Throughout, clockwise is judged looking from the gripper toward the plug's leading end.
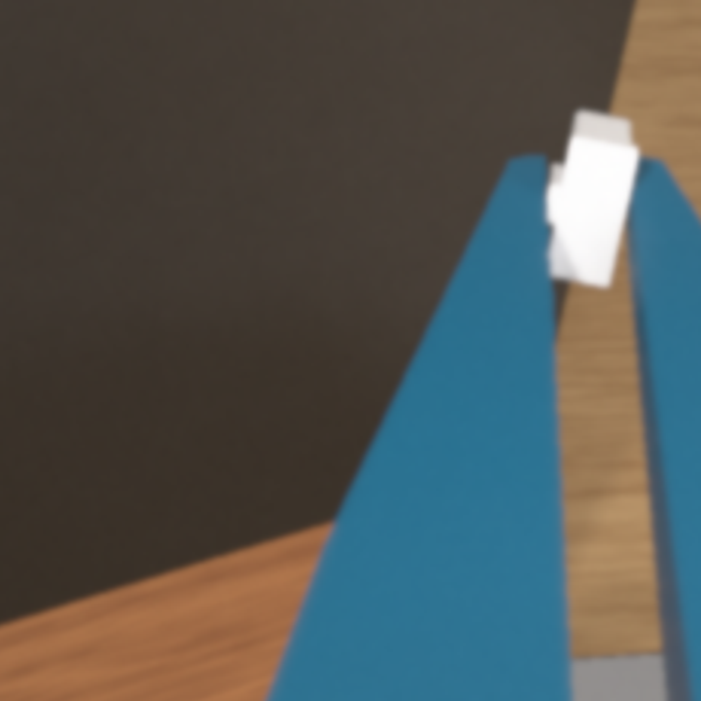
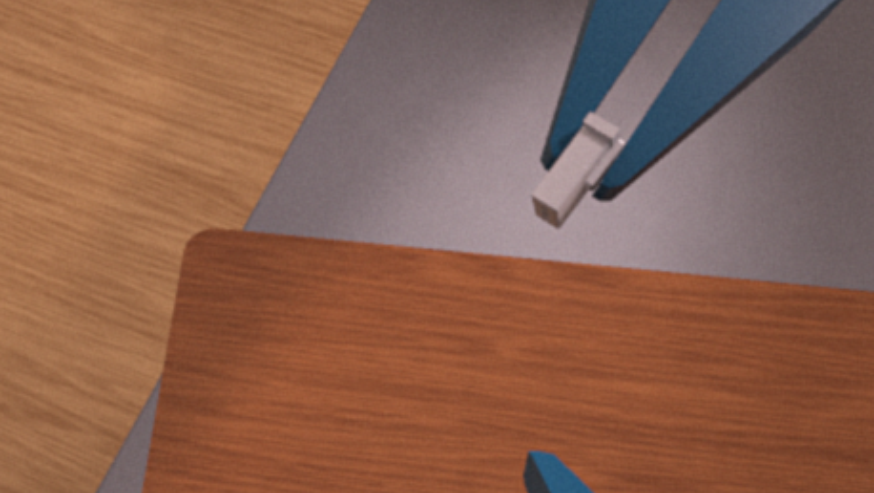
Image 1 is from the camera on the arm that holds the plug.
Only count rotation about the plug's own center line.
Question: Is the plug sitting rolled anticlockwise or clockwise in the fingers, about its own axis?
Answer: clockwise
